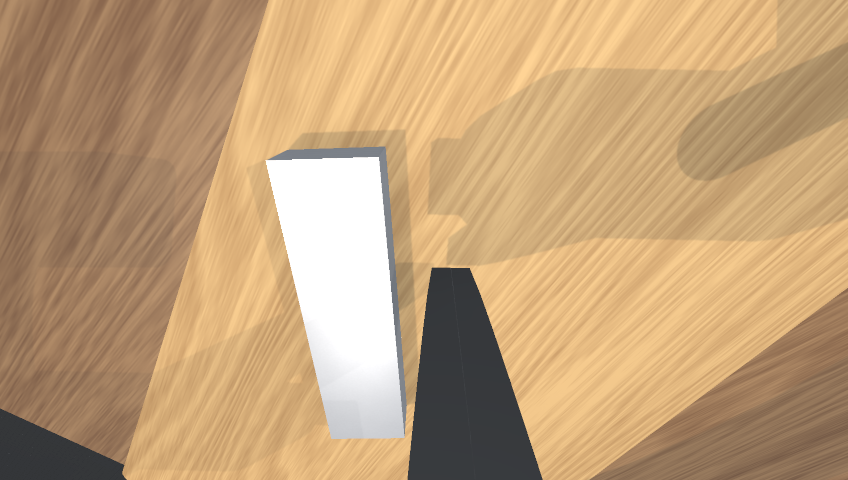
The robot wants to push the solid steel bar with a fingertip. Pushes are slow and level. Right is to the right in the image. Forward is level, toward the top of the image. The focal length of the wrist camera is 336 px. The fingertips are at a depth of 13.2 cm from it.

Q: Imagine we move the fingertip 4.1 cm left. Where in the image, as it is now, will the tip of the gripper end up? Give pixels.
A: [344, 277]

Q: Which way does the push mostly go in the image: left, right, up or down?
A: left

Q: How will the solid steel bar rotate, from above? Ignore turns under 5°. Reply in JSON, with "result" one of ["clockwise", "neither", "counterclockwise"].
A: {"result": "counterclockwise"}

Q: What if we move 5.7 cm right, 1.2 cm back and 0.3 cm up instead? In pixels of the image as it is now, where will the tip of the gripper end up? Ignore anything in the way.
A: [594, 308]

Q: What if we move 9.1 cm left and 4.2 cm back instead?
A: [243, 357]
